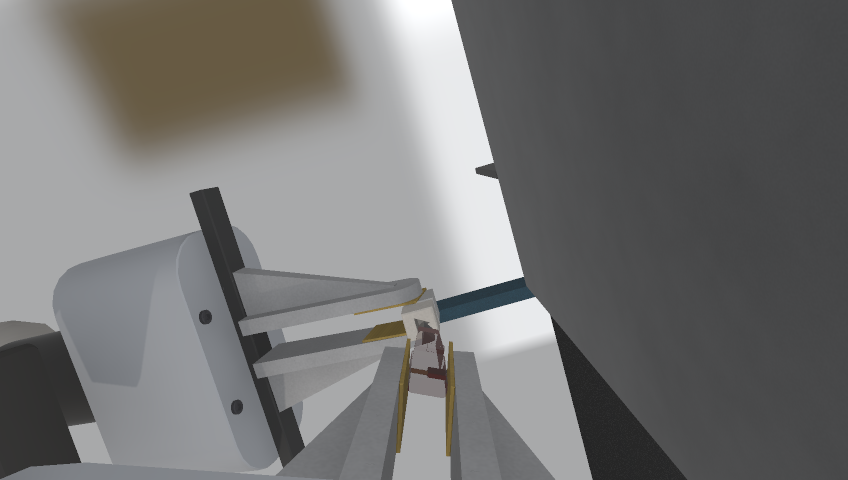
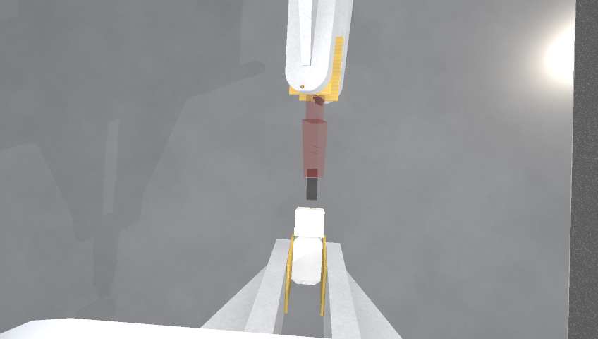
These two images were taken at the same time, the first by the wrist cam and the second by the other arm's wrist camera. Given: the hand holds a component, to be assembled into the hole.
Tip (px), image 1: [426, 328]
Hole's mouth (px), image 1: [420, 324]
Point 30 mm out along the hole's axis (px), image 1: [417, 363]
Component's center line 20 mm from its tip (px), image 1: [427, 350]
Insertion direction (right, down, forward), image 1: [0.02, -0.15, 0.99]
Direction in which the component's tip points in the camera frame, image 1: [0.00, -0.11, 0.99]
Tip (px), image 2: [313, 200]
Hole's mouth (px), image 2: [310, 208]
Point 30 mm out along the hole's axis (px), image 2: [315, 118]
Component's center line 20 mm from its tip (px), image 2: [314, 141]
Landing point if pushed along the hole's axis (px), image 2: [312, 208]
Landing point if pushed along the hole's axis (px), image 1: [427, 325]
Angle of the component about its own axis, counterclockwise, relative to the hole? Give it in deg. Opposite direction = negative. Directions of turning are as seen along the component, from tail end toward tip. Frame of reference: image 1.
-26
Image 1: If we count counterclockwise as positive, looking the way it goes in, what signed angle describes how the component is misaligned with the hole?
-26°
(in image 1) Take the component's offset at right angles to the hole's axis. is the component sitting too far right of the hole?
yes
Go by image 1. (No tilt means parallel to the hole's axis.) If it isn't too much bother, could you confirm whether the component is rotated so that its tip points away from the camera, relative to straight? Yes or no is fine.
Yes
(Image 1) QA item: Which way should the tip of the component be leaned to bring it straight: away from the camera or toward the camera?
The tip should be leaned 3° toward the camera.
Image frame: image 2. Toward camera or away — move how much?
1.9 mm toward the camera.
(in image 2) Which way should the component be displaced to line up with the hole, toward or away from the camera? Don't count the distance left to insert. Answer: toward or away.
toward
